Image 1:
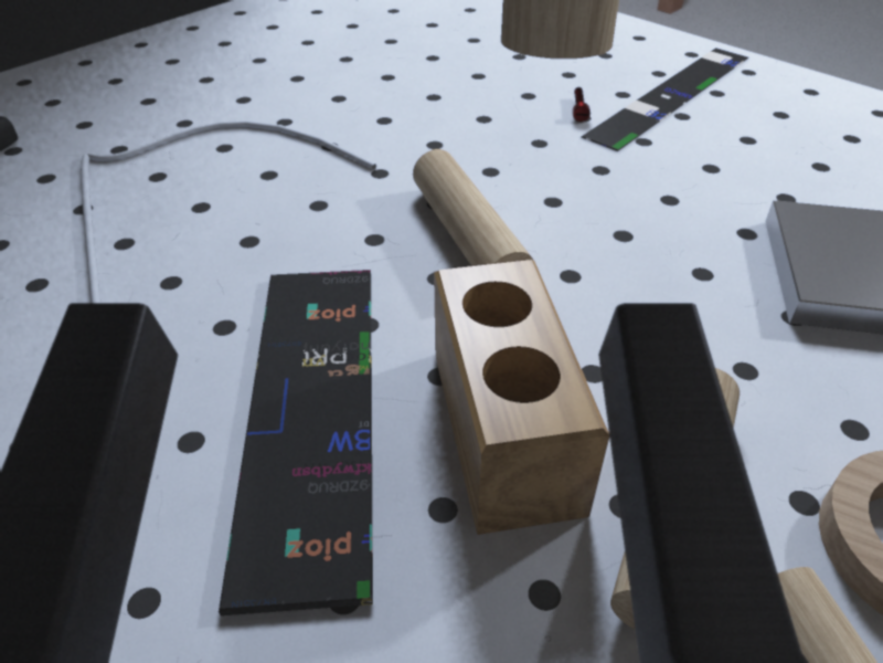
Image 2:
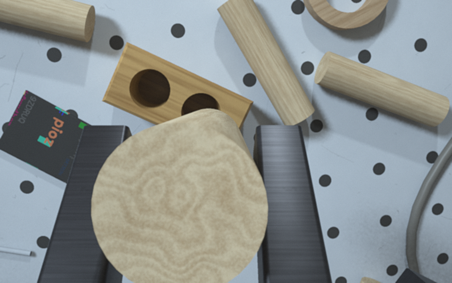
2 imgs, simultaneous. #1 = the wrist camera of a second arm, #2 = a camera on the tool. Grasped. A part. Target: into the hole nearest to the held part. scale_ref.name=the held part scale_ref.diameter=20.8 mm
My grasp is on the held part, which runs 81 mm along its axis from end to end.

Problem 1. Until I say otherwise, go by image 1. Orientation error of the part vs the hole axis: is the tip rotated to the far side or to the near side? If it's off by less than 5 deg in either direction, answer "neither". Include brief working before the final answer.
If it were straight, the part would be seen about 68° from end-on
It's seen about 75° from end-on
Its back end leans 75 - 68 = 7° to the far side, so its tip points to the near side
Answer: near side
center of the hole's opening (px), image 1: (521, 373)
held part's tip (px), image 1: (556, 42)
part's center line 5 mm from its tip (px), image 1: (558, 13)
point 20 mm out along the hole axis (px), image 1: (526, 319)
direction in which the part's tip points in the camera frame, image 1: [0.00, 0.80, 0.60]
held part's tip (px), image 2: (208, 141)
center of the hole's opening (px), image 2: (201, 112)
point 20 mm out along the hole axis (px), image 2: (202, 117)
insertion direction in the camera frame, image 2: [-0.09, -0.17, 0.98]
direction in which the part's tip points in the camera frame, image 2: [0.00, -0.10, 0.99]
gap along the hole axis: 90.2 mm
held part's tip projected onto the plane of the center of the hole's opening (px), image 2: (201, 112)
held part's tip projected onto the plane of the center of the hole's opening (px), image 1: (521, 373)

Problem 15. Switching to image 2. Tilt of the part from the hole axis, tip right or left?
right

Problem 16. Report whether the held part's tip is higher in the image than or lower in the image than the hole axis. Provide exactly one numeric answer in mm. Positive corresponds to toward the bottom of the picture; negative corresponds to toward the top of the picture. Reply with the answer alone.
-0.2
